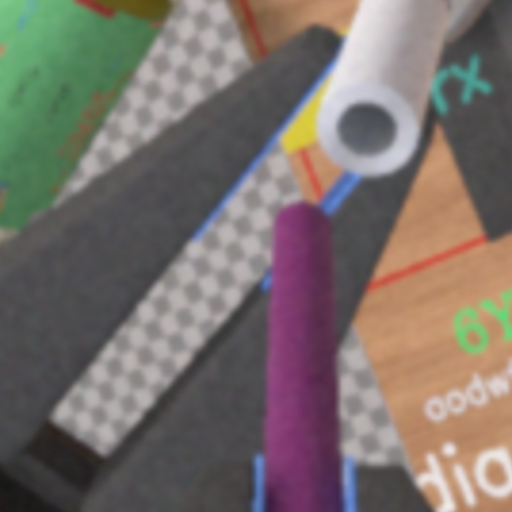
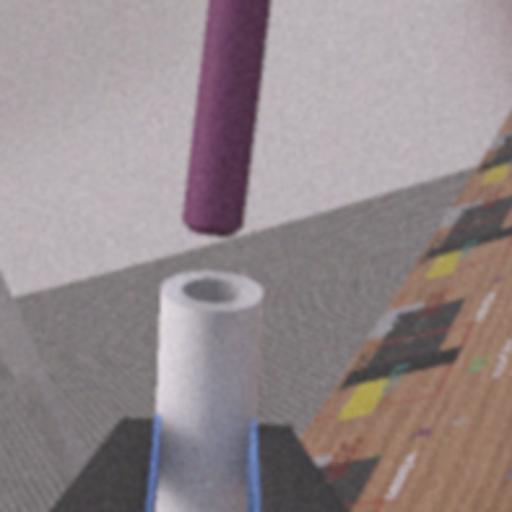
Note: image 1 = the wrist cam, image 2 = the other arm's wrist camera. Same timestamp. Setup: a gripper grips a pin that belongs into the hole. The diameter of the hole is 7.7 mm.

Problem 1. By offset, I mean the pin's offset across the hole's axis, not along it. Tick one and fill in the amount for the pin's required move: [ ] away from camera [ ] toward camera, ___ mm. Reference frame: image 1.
Toward camera, 9.3 mm

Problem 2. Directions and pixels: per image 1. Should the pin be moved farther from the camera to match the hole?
No

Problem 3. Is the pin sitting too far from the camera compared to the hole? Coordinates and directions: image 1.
Yes

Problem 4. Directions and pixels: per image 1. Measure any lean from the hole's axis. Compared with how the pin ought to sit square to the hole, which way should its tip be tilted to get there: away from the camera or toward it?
Toward it

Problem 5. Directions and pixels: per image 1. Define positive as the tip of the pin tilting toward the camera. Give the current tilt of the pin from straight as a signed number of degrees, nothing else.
-10

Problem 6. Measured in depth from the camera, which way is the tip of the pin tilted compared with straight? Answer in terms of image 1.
Away from the camera

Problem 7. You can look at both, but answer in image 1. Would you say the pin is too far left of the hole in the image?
Yes

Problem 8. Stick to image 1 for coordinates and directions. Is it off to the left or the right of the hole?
left

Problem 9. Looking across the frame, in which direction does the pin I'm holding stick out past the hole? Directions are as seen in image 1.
To the left.

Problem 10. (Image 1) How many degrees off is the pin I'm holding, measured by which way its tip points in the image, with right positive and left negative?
-8°
